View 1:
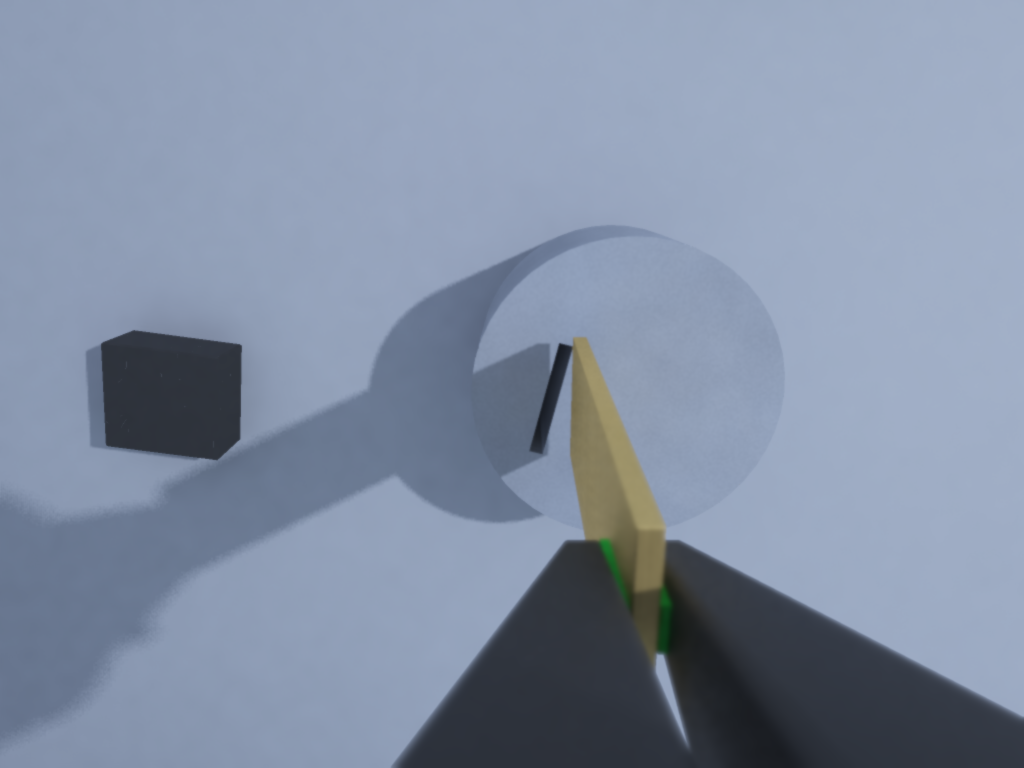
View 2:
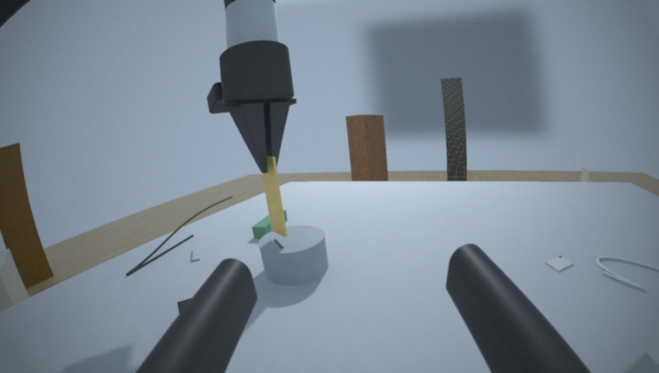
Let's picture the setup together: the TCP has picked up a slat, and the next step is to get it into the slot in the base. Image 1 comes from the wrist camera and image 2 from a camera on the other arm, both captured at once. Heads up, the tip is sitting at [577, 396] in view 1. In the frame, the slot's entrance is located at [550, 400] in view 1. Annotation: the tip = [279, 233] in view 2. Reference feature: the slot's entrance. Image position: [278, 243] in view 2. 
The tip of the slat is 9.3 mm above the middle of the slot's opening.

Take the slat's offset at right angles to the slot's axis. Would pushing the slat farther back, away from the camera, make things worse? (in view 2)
Yes
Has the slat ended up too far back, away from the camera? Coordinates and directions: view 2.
Yes
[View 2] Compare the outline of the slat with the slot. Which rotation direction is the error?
Counterclockwise
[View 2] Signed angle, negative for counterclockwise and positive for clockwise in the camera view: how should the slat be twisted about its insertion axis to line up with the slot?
14.0°
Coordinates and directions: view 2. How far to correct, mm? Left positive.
4 mm
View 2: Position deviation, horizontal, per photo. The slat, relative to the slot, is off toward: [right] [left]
Right
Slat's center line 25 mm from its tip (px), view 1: [587, 434]
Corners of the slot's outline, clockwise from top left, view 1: [559, 342], [573, 346], [542, 454], [529, 451]
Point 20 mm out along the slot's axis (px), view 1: [554, 427]
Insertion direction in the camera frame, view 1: [0.01, -0.29, 0.96]
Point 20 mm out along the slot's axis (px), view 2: [275, 227]
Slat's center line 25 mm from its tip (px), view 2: [275, 213]
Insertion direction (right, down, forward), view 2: [0.11, 0.97, 0.22]
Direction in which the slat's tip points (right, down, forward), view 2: [0.11, 0.97, 0.22]
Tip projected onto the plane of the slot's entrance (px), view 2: [280, 241]
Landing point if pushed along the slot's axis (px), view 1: [574, 385]
